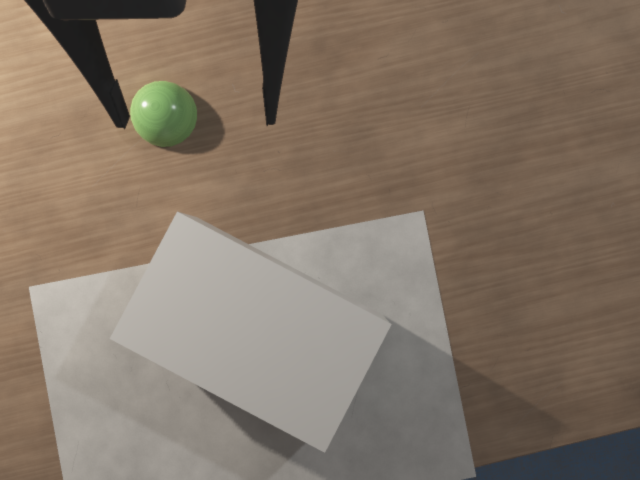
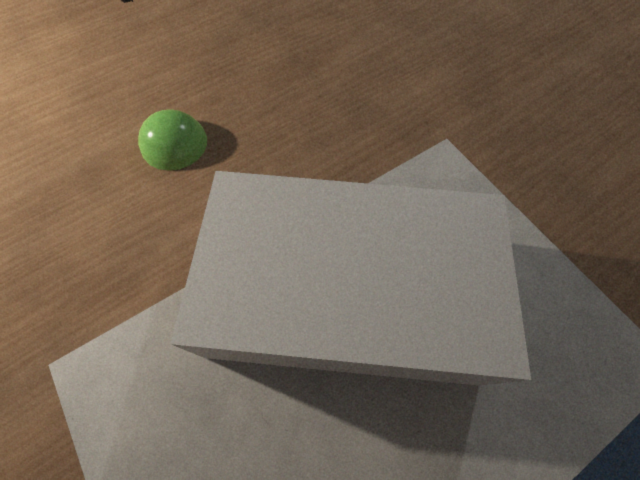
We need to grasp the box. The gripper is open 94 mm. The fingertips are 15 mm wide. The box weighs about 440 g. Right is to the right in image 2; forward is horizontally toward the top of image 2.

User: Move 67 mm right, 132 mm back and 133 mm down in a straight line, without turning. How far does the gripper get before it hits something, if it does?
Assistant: About 132 mm
